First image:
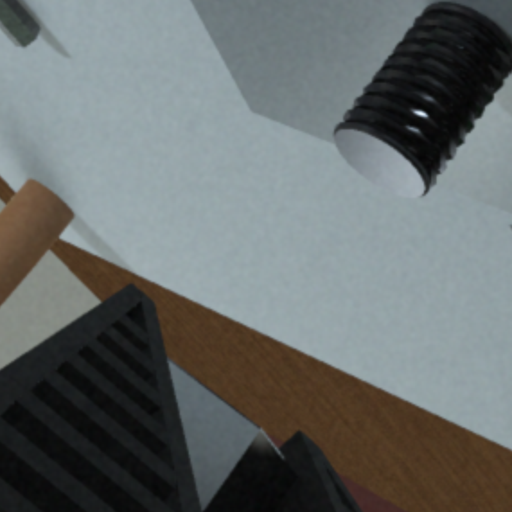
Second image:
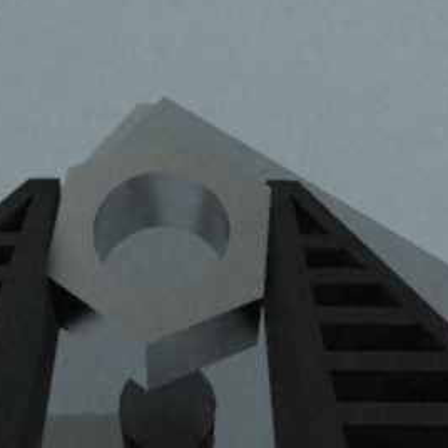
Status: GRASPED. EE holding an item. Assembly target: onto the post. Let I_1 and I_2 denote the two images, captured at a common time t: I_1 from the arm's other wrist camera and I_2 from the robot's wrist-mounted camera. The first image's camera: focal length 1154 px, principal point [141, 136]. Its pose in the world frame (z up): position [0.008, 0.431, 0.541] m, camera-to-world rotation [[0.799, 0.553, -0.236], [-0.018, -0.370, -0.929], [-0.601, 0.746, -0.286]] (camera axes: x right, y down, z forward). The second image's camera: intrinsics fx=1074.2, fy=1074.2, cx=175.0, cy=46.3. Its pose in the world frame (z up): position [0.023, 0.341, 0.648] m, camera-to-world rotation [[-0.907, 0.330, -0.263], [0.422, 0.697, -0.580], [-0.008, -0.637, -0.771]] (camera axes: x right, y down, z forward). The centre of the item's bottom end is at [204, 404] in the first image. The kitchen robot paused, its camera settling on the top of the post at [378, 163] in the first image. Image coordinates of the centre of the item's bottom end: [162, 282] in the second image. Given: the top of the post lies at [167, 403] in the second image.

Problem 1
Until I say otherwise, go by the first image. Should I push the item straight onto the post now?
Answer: Yes. It's lined up and straight, so push it straight on.
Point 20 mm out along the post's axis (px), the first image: [297, 276]
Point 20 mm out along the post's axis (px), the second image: [165, 351]
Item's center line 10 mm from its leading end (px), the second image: [161, 244]
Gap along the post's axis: 41 mm
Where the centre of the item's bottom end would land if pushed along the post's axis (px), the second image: [167, 402]
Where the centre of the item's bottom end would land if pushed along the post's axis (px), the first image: [377, 164]
